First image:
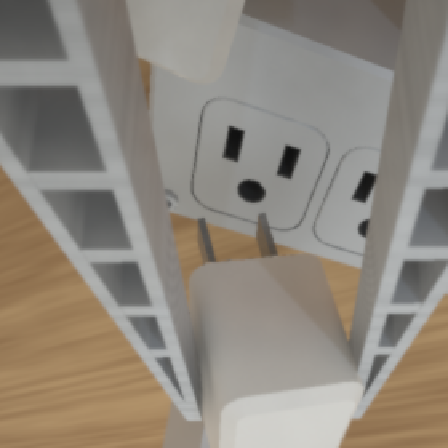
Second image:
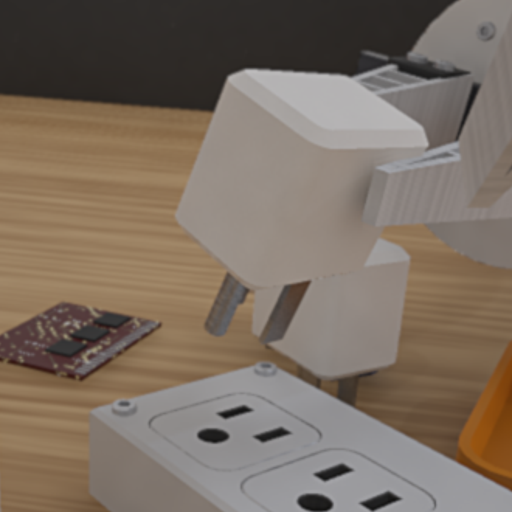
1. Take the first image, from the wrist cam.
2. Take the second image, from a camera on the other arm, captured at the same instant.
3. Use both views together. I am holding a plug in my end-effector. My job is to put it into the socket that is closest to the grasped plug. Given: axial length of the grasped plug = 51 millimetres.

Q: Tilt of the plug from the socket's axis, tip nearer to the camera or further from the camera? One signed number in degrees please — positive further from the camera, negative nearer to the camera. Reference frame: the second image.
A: 11
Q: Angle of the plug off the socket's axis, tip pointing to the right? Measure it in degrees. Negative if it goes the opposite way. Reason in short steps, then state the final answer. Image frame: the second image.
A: Tip at [233, 326]
50 mm back along its center line: [334, 106]
If it were straight, that would be at [249, 76]
The difference has a component of 84.8 px to the right
At about 5.48 px/mm, that's 84.8 / 5.48 = 15.5 mm
Its back end leans asin(15.5 / 50) = 18° that way, so its tip points to the left
Answer: -18
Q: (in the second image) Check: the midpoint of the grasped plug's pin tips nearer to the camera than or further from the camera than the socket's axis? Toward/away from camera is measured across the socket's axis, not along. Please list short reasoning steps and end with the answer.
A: The second image: tip at [233, 326], socket at [234, 428]
The first image: tip at [229, 245], socket at [256, 172]
Let g be the gap along the axis, d the offset away from the second image's camera, and s the offset to the right in the second image
s ≈ -1.8 mm
In the second image it looks 21.1 mm out along the axis: 0.89 g + 0.46 d = 21.1
In the first image it looks 15.0 mm out along the axis: 0.68 g - 0.51 d - 0.52 s = 15.0
Solving: g = 22.5 mm, d = 2.4 mm
Answer: further
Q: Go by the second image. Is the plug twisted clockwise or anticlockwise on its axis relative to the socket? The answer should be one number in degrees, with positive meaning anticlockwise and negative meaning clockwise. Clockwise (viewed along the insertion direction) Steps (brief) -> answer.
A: Across its tip, its midline runs from [211, 306] to [255, 347]
Matched to the socket, that would run from [214, 306] to [252, 347]
So it's rolled about 7° anticlockwise
Answer: 7
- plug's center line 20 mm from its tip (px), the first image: [250, 319]
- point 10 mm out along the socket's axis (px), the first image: [250, 206]
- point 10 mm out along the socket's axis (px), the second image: [237, 386]
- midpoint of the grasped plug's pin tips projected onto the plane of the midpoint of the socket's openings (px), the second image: [227, 422]
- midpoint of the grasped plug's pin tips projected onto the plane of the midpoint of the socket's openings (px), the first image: [243, 166]
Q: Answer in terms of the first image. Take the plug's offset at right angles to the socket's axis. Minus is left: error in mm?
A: -3.1 mm
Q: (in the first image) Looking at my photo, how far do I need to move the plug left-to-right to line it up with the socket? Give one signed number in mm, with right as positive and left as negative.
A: +3.1 mm
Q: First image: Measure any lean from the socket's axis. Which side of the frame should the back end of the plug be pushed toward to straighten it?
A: Left
